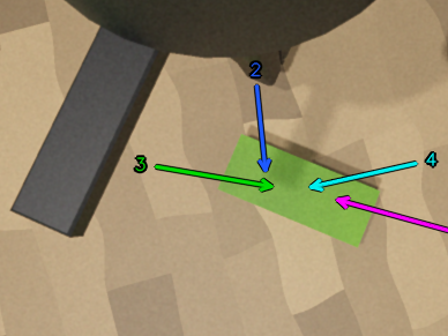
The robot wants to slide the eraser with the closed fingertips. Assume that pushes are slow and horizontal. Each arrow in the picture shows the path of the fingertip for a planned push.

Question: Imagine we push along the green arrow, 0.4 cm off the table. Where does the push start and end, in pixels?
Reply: From [156, 166] to [271, 186]

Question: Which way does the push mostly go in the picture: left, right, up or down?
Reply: right

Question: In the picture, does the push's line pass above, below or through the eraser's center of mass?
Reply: Through it

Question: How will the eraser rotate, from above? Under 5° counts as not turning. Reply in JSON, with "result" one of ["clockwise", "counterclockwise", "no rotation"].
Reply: {"result": "no rotation"}
